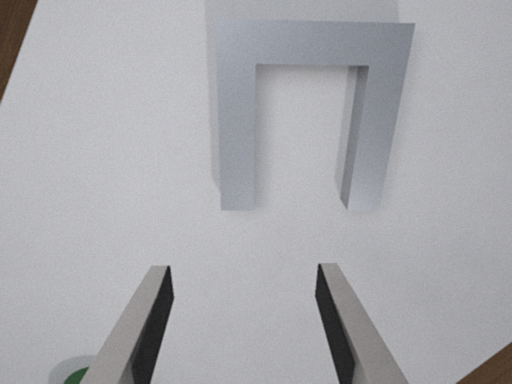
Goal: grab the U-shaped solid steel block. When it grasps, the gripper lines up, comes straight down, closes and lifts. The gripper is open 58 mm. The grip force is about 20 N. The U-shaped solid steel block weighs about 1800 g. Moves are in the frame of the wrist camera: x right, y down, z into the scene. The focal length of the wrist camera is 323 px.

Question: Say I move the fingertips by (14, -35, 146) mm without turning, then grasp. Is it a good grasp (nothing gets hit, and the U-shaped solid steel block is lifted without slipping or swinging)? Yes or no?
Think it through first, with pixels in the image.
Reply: Open fingertips: (233, 193) and (301, 192)
Their height above the table: 14 mm
Way in: a finger hits the U-shaped solid steel block at (232, 206).
Answer: No

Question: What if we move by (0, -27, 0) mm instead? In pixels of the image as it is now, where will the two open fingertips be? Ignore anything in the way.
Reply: (172, 215) and (316, 214)

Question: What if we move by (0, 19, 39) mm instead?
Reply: (192, 297) and (302, 295)
